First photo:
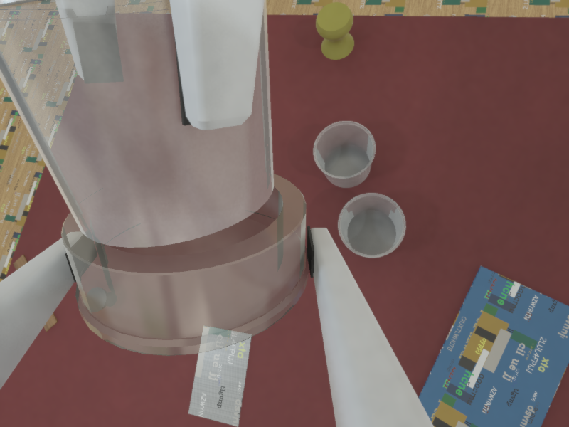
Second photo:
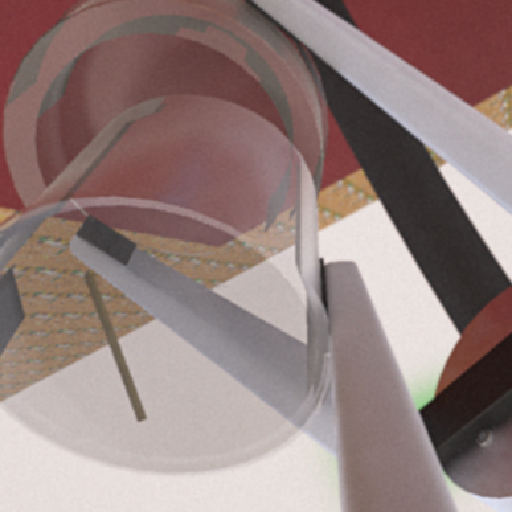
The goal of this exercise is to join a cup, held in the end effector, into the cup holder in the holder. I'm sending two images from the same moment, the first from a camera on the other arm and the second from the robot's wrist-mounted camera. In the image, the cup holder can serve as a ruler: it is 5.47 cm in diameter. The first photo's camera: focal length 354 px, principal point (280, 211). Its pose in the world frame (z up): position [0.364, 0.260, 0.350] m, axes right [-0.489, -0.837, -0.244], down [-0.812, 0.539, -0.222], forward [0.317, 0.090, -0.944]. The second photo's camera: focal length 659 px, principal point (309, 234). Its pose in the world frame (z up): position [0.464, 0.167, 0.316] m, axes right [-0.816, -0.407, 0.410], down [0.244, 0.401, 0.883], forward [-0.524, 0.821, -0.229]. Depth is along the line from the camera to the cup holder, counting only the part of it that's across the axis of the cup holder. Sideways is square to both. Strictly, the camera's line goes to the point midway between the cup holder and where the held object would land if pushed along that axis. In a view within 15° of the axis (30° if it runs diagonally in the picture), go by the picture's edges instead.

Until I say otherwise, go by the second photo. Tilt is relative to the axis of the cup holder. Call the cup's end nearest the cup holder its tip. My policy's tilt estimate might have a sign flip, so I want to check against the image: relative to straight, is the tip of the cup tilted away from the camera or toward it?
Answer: The tip is tilted toward the camera.
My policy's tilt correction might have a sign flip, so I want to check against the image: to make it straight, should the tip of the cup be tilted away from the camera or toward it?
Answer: The tip should be tilted away from the camera.
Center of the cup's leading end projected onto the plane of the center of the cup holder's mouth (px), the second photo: (205, 189)
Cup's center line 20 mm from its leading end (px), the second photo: (180, 261)
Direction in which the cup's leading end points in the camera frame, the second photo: [0.05, -0.56, 0.83]
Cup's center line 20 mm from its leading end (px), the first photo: (161, 117)
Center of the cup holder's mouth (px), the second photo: (164, 162)
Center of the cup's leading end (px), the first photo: (180, 194)
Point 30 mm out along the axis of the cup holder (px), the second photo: (131, 231)
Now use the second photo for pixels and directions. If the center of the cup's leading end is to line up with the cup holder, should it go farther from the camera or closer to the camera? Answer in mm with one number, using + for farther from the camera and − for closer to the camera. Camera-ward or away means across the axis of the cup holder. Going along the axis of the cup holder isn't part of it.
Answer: -2.3
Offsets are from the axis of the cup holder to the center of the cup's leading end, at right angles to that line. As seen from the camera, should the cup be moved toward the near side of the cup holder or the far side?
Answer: near
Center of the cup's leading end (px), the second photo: (200, 205)
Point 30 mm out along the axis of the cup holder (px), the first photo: (177, 99)
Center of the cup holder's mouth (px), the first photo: (191, 203)
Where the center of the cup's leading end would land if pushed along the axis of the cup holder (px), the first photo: (184, 220)
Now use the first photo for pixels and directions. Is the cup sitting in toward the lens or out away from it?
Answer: in
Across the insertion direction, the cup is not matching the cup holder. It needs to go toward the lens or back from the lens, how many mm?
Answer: Back from the lens, 10.1 mm.
